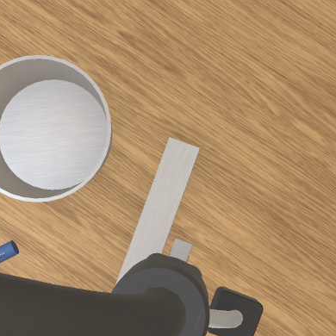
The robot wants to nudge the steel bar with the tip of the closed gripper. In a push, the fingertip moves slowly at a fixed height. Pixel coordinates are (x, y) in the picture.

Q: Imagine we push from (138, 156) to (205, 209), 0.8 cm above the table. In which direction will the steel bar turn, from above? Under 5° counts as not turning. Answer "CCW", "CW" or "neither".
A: CW
